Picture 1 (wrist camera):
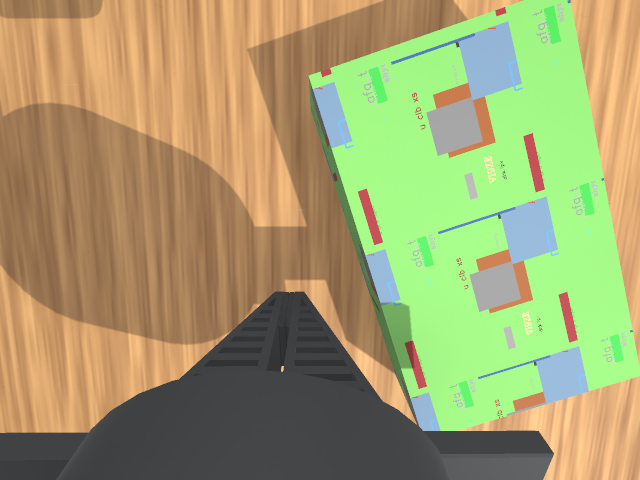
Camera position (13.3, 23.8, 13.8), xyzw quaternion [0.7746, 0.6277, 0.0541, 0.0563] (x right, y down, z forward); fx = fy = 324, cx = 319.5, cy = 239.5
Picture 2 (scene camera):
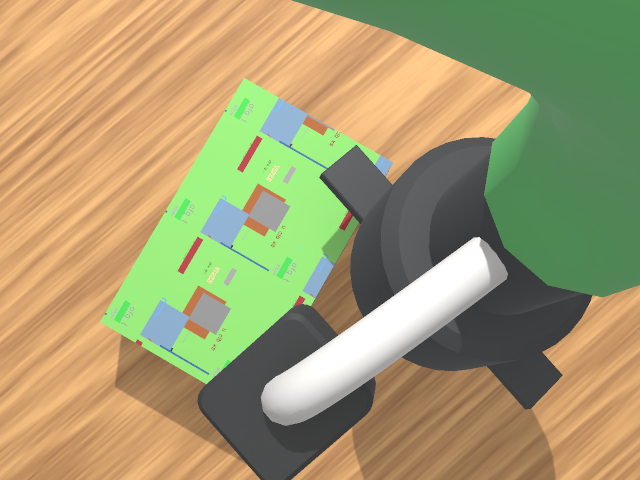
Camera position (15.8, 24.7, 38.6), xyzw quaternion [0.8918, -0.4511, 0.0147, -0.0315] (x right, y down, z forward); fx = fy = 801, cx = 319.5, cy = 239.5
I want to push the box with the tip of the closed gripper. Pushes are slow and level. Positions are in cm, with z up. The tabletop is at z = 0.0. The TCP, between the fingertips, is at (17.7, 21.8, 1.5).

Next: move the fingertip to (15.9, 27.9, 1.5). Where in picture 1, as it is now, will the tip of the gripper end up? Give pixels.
(434, 233)

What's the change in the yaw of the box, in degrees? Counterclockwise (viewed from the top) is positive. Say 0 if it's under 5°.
0
